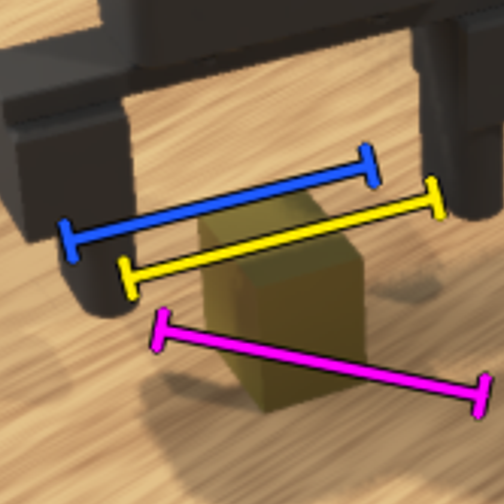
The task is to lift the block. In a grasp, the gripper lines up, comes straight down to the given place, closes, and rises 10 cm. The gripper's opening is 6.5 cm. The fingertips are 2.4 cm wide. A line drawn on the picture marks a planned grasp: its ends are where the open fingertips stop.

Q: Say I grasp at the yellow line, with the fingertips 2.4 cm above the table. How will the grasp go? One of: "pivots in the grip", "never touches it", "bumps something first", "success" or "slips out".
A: success
